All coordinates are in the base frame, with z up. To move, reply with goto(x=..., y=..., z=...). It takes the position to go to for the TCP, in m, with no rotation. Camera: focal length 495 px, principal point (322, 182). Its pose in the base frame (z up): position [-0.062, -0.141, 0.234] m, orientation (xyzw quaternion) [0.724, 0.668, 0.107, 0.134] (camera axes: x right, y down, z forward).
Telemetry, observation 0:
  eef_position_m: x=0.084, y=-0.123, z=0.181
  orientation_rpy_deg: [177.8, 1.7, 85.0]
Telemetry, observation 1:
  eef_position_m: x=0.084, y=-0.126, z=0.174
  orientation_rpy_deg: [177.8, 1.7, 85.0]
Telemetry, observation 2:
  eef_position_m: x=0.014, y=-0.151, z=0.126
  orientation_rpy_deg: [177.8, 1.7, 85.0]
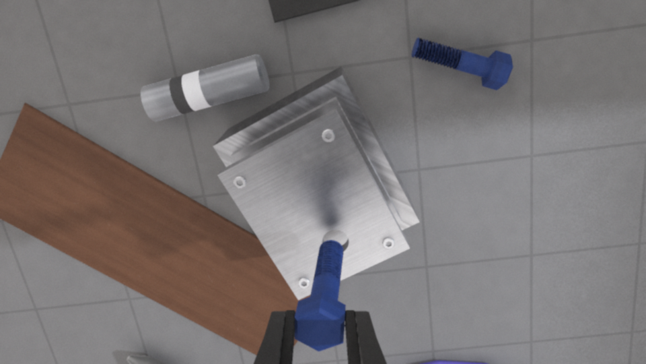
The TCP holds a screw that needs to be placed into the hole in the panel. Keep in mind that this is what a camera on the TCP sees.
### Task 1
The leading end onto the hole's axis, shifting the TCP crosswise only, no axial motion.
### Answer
goto(x=0.016, y=-0.150, z=0.126)

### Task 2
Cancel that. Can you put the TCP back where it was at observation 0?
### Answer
goto(x=0.084, y=-0.123, z=0.181)
